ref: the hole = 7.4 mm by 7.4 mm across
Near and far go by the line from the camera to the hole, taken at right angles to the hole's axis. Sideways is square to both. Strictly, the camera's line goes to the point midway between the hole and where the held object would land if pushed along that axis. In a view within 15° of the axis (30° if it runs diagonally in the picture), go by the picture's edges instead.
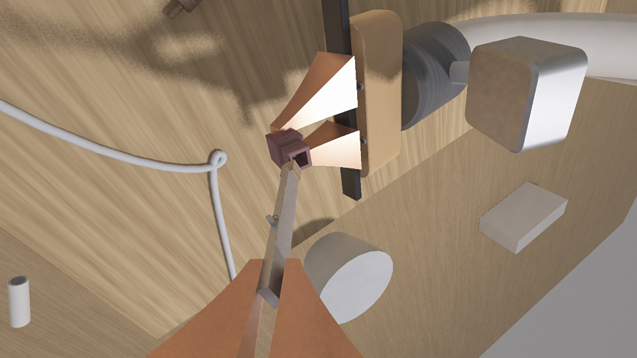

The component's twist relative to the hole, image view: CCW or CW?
CCW

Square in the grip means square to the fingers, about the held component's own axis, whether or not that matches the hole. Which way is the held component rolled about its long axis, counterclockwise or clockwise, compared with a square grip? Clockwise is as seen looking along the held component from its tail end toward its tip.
counterclockwise

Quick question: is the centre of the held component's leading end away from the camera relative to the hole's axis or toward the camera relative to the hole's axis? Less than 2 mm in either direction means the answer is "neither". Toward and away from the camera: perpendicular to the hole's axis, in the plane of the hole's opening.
toward

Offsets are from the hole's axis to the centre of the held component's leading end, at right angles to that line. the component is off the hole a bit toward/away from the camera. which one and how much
toward, 2.5 mm

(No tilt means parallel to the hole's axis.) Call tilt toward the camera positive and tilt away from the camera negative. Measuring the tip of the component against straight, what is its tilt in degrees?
-19°

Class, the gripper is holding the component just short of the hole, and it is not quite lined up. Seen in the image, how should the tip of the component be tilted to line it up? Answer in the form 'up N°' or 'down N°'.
down 23°

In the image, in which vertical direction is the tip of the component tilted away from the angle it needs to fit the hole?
Up
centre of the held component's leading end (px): (291, 167)
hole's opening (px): (300, 160)
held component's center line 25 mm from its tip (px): (287, 198)
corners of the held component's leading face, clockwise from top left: (282, 164), (294, 158), (301, 169), (289, 175)
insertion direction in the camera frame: [-0.49, -0.45, 0.74]
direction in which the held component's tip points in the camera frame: [0.01, -0.52, 0.85]
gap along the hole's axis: 2.2 mm
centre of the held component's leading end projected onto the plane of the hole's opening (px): (289, 165)
